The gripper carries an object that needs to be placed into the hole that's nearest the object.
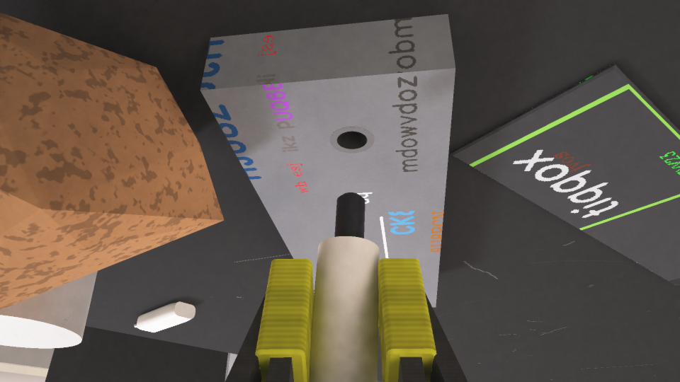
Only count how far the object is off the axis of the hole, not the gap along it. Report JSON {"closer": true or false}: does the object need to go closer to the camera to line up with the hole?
{"closer": true}
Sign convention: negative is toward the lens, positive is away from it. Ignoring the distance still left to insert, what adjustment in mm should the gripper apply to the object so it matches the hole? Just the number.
-1.2
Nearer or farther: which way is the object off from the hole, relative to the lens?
Farther
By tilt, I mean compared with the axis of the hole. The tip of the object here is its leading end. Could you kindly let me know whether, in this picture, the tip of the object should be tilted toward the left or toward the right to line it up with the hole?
The tip should be tilted toward the left.
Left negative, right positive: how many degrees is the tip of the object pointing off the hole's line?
2°
